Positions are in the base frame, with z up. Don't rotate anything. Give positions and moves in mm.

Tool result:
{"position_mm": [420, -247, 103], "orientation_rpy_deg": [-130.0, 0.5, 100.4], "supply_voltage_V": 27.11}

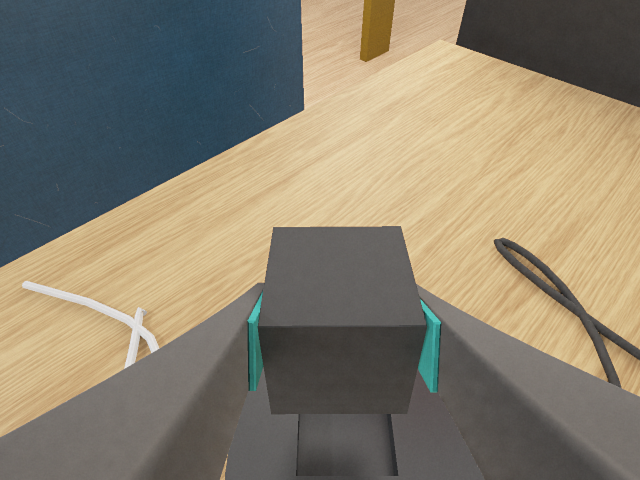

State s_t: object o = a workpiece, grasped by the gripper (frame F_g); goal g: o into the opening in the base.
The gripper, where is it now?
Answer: [420, -247, 103]
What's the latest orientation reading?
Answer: [-130.0, 0.5, 100.4]
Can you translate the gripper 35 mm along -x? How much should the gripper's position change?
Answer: [-35, 0, 0]
